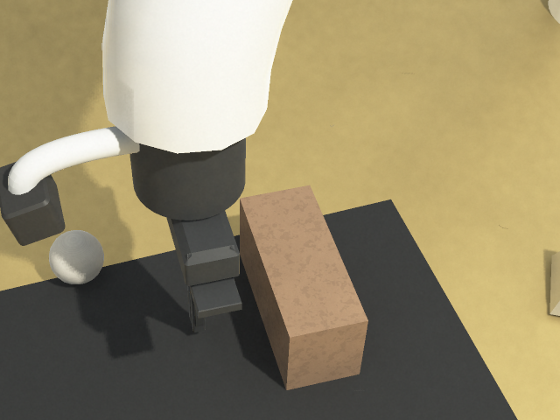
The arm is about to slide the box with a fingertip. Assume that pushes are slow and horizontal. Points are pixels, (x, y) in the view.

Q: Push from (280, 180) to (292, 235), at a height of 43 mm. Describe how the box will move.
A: It slides along with almost no turn.

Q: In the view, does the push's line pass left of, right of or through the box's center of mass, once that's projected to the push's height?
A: Through it

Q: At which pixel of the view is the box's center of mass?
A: (298, 284)

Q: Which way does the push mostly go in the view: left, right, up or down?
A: down
